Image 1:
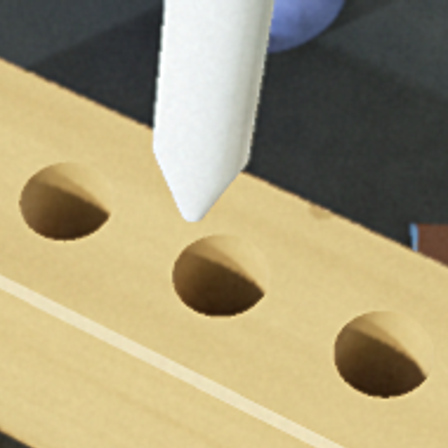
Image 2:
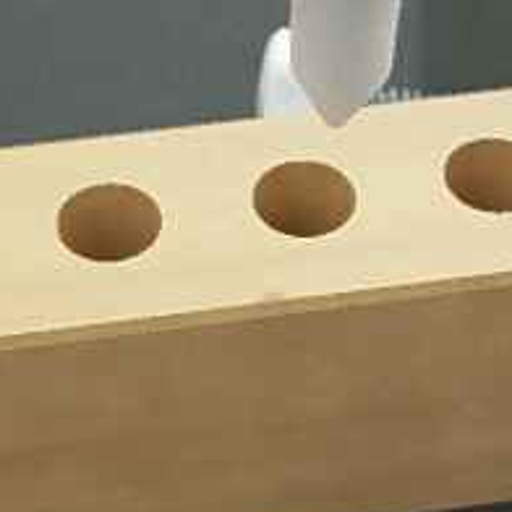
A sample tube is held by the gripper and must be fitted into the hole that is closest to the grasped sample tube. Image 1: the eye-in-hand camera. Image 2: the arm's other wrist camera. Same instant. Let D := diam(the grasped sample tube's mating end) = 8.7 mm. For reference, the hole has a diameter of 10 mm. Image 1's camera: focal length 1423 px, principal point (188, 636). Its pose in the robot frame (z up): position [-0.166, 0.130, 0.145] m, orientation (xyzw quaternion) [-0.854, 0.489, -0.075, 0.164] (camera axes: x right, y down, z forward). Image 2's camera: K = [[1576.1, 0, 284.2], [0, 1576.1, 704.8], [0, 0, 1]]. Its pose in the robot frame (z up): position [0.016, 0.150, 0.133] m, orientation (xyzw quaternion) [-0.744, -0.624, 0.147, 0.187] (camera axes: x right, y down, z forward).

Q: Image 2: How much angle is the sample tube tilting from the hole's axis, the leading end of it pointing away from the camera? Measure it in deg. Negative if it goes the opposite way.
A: 11
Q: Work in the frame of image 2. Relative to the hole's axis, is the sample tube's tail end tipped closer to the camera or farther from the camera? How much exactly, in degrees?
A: 11 deg closer
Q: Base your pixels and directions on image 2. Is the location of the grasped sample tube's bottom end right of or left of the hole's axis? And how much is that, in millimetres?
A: 2.5 mm right
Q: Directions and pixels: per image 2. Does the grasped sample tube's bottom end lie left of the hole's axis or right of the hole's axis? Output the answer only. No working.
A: Right
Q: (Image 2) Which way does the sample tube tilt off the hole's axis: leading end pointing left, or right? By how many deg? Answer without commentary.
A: 1 deg left
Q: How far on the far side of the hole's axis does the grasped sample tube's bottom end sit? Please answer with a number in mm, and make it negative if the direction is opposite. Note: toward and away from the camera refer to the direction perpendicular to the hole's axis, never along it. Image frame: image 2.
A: 1.1
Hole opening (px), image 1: (221, 275)
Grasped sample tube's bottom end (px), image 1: (193, 213)
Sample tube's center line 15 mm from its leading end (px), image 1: (209, 84)
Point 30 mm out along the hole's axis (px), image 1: (217, 58)
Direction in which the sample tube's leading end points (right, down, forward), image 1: [-0.09, 0.49, 0.87]
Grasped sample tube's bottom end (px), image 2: (335, 118)
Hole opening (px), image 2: (304, 198)
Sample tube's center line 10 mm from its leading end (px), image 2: (341, 42)
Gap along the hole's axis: 8.7 mm
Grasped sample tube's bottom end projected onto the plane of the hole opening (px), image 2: (331, 191)
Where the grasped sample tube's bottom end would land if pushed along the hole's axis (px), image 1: (195, 267)
